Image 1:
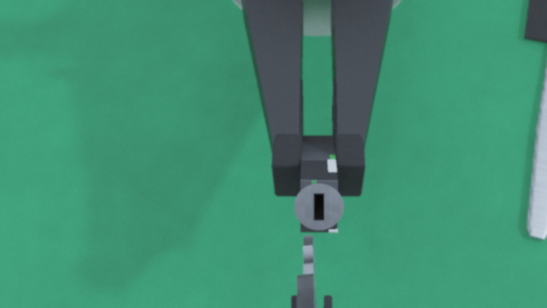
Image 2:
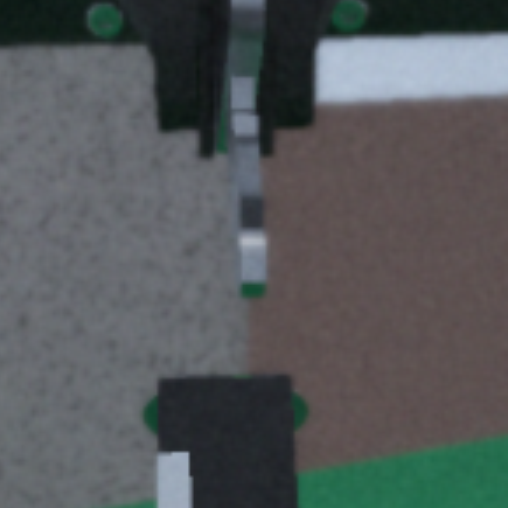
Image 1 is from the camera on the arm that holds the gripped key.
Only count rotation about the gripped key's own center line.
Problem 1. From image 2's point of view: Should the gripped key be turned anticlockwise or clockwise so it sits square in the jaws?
Anticlockwise

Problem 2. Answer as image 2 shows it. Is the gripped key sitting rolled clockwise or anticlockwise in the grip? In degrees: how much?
Clockwise, 5°
